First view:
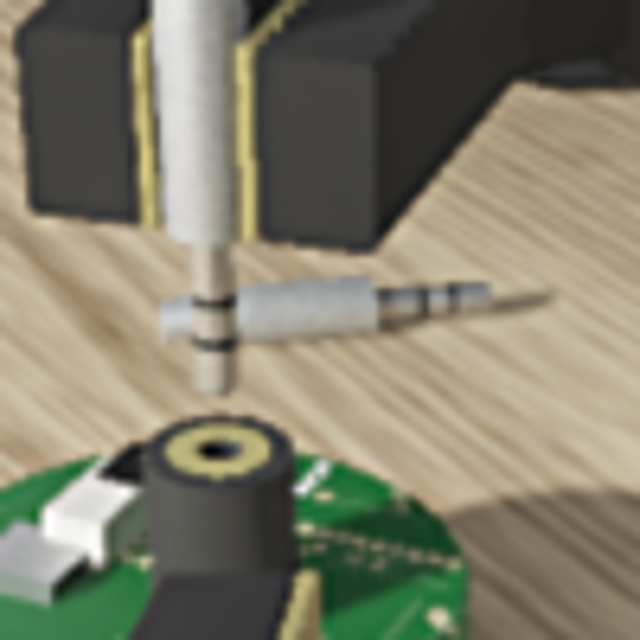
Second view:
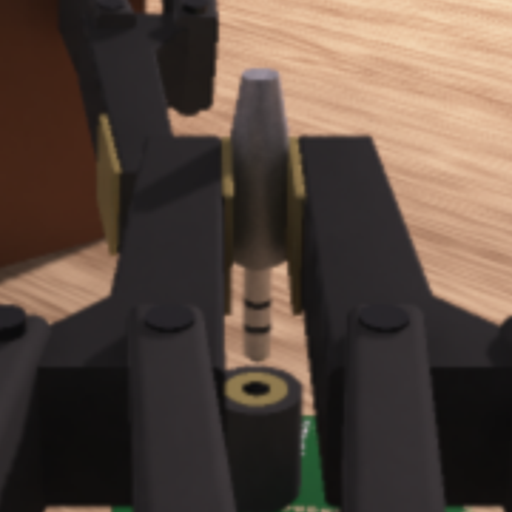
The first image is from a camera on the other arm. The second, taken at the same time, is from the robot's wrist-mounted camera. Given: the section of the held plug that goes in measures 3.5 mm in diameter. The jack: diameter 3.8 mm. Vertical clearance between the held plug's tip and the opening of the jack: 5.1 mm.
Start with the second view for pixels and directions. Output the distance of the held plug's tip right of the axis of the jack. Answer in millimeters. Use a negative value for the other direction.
0.0

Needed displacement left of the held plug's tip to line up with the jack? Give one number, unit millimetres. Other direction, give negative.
0.0

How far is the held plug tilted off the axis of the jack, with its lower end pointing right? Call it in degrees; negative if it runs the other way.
0

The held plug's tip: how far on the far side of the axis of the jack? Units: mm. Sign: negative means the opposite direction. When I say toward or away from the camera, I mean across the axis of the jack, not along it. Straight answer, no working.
-0.7
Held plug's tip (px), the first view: (219, 390)
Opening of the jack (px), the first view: (219, 450)
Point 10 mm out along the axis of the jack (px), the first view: (213, 337)
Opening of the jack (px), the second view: (256, 389)
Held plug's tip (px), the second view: (256, 357)
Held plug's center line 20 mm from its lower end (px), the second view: (258, 213)
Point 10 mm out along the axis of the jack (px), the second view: (257, 320)
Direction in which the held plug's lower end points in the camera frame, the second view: [0.00, 0.92, 0.40]
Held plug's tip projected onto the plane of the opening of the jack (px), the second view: (256, 391)
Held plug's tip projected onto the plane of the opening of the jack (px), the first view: (221, 446)

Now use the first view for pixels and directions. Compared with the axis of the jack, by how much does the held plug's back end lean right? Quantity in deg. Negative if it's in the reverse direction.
0

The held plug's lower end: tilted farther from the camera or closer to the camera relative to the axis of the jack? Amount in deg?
0°
